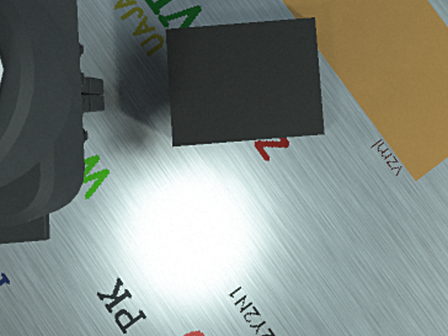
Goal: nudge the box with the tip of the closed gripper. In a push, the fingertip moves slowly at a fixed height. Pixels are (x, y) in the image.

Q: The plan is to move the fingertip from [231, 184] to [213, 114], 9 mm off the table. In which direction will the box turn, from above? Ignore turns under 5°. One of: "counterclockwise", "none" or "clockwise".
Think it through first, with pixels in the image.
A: In the image, it goes mostly up.
The center of mass is at [246, 82].
The push's line passes left of the center of mass.
Pushing up, left of the center of mass, turns it clockwise.
Answer: clockwise
